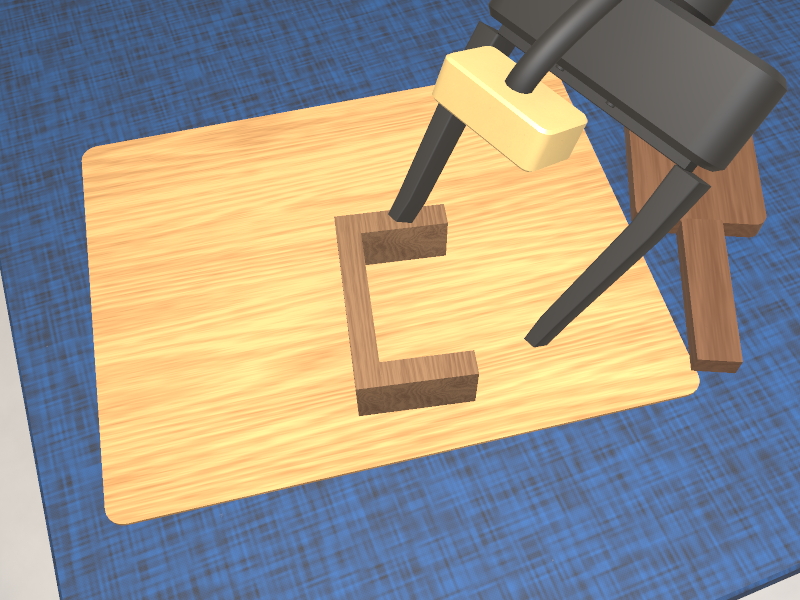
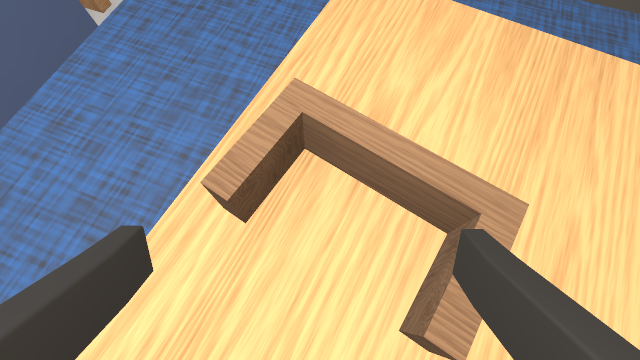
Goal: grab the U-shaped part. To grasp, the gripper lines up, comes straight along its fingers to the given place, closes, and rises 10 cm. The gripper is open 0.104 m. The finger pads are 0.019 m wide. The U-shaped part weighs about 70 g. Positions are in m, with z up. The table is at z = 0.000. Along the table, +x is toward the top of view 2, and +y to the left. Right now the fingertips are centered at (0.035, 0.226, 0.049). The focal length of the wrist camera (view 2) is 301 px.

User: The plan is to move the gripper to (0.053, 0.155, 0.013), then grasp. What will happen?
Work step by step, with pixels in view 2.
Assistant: Open fingertips: (348, 225) and (567, 227)
Their height above the table: 0.013 m
Way in: clear.
The fingers overlap it by 0.040 m from their tips.
Width at the pads: 0.039 m
Once gripped, the pads press on it about 15° from head-on.
Weight: about 70 g
Center of mass: (369, 189)
The pads can hold that.
Answer: It's held firmly, and lifts cleanly.

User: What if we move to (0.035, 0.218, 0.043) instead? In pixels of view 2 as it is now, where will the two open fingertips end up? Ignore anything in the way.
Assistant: (181, 252) and (472, 255)

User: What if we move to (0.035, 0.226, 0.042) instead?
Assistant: (159, 253) and (447, 256)

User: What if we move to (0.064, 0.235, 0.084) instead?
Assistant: (71, 117) and (458, 122)

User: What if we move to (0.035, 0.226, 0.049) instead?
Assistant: (147, 249) and (455, 252)

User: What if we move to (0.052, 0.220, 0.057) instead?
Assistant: (165, 194) and (474, 197)

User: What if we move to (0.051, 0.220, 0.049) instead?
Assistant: (175, 204) and (465, 207)

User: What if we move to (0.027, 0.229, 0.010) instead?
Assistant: (184, 283) and (416, 285)

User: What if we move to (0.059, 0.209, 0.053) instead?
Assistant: (204, 179) and (496, 182)
